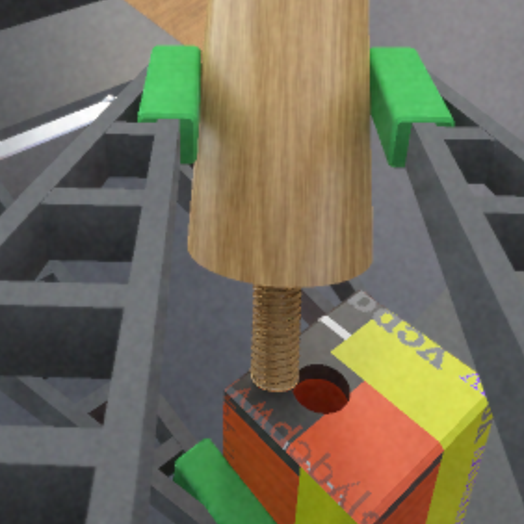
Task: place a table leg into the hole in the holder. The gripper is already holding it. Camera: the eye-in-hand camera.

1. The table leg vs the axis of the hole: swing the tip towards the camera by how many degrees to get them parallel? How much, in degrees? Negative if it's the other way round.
-20
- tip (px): (274, 379)
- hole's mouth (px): (320, 388)
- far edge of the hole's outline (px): (322, 364)
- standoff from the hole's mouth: 1.4 mm
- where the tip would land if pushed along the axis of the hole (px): (273, 384)
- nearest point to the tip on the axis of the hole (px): (321, 382)
